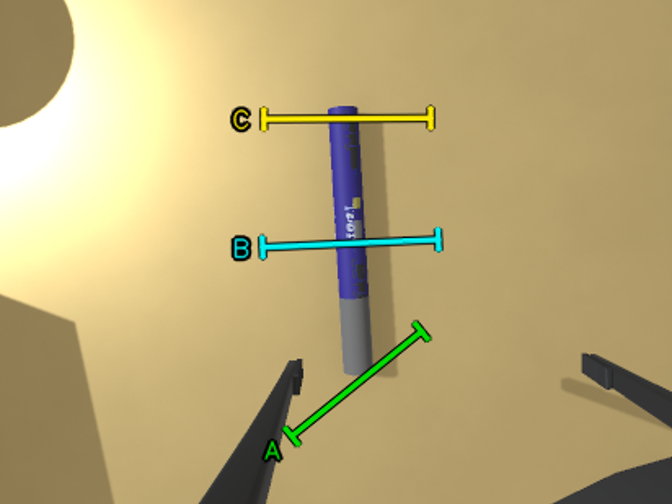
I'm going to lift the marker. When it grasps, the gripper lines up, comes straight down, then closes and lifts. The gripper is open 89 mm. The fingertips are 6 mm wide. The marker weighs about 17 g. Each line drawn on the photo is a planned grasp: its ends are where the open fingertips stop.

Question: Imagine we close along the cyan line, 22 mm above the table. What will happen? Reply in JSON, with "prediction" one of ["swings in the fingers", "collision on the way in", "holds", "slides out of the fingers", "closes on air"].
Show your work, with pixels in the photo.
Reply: Open fingertips: (262, 247) and (438, 239)
Way in: clear.
Between the pads: nothing. They close 6 mm short of it.
Answer: {"prediction": "closes on air"}
